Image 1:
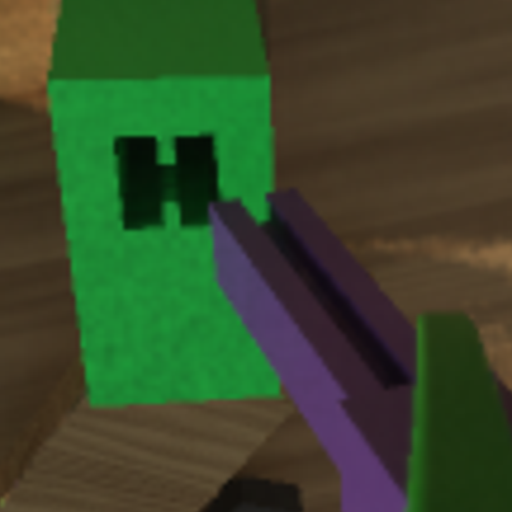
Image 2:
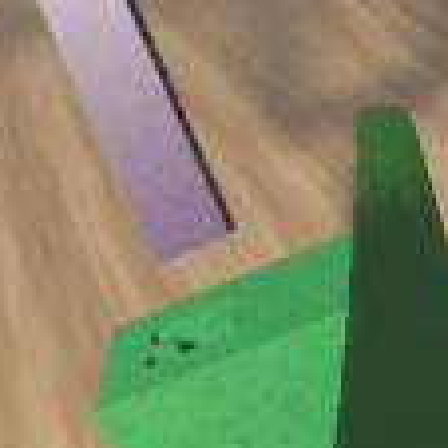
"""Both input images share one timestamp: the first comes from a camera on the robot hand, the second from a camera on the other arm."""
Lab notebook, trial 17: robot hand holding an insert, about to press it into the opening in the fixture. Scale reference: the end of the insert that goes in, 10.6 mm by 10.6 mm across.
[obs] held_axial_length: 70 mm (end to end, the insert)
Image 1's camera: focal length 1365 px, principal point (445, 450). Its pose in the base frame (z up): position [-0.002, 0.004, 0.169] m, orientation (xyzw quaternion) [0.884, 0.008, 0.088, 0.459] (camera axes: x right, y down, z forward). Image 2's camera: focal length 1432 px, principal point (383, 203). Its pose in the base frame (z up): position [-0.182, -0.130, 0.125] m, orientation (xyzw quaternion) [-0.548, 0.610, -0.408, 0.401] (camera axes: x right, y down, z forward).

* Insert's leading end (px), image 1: (255, 236)
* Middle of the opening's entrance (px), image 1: (169, 182)
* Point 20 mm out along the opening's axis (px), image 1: (170, 257)
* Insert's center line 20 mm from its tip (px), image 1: (311, 310)
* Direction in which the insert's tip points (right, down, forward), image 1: [-0.41, -0.53, 0.75]
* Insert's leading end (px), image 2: (197, 245)
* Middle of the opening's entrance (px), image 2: (191, 331)
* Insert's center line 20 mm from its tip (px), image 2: (138, 112)
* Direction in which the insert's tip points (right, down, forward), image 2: [0.40, 0.91, 0.11]
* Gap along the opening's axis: 7 mm
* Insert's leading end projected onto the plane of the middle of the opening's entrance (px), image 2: (220, 290)
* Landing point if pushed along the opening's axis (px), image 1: (252, 209)

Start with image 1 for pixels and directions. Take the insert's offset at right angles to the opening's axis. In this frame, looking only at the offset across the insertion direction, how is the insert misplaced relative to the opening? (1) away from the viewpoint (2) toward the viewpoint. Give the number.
1

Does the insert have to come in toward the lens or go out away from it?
in

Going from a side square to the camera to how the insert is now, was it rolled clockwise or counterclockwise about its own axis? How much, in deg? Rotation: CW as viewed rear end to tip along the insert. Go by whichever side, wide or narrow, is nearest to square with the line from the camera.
29° clockwise

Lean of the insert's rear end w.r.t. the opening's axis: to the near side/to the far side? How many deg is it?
0°

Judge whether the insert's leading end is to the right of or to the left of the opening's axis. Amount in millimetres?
10 mm right

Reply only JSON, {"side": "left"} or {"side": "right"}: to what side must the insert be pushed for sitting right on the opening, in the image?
{"side": "left"}

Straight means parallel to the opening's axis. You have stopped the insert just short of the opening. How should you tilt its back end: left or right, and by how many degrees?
Left, 14°

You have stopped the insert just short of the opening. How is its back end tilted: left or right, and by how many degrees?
Right, 14°

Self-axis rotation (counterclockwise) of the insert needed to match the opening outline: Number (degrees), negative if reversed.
-2

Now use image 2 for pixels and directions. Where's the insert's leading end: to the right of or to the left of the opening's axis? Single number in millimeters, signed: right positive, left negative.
6

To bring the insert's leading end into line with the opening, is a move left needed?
Yes

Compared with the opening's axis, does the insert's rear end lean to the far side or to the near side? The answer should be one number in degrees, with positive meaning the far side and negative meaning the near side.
14

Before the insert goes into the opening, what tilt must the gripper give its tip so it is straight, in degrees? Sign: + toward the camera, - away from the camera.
-14°
